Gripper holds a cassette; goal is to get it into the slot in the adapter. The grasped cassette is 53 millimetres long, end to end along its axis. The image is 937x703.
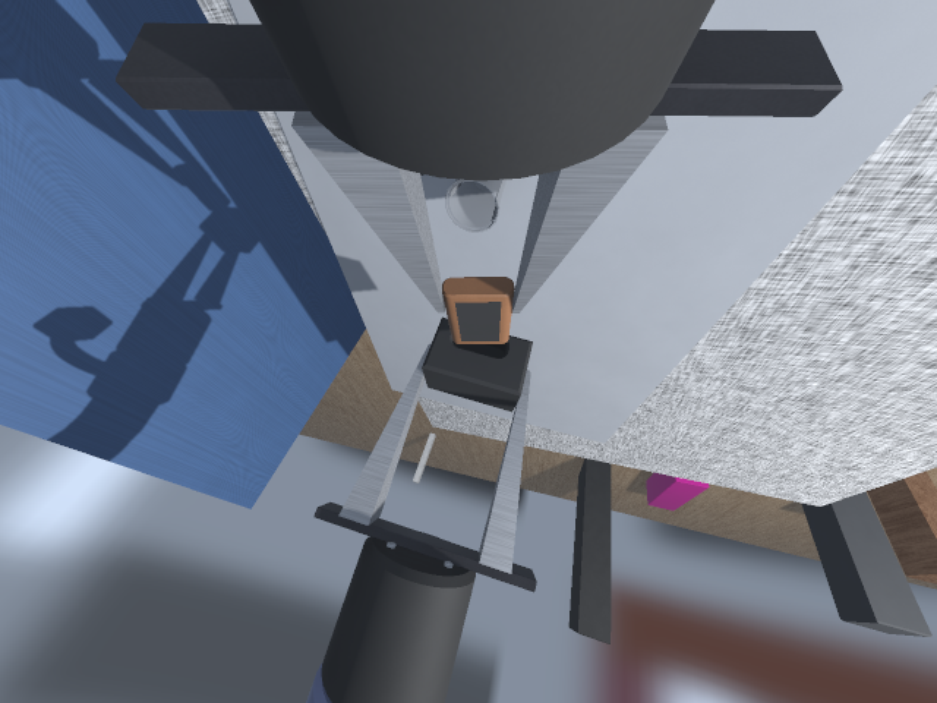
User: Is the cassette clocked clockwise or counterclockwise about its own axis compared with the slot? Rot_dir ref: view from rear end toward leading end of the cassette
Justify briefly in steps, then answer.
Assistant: Across its leading end, its midline runs from (453, 336) to (507, 335)
Matched to the slot, that would run from (455, 330) to (506, 342)
So it's rolled about 15° counterclockwise
=> Counterclockwise
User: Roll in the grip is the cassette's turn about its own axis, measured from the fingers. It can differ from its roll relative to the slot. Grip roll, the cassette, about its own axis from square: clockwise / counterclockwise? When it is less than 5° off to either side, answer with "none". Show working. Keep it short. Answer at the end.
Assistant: Across its leading end, its midline runs from (453, 336) to (507, 335)
Square in the fingers, that would run from (453, 336) to (507, 335)
So it's rolled about 0°
=> none
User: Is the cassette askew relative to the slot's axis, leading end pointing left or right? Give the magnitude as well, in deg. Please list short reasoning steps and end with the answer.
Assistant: Leading end at (480, 336)
50 mm back along its center line: (478, 288)
If it were straight, that would be at (485, 290)
The difference has a component of 7.3 px left
At about 1.95 px/mm, that's 7.3 / 1.95 = 3.7 mm
Its rear end leans asin(3.7 / 50) = 4° that way, so its leading end points right
=> 4° right
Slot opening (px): (479, 342)
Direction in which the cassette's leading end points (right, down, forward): [0.03, 0.48, 0.88]
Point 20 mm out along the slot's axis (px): (481, 327)
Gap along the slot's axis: 8.5 mm
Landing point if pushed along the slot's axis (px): (479, 342)
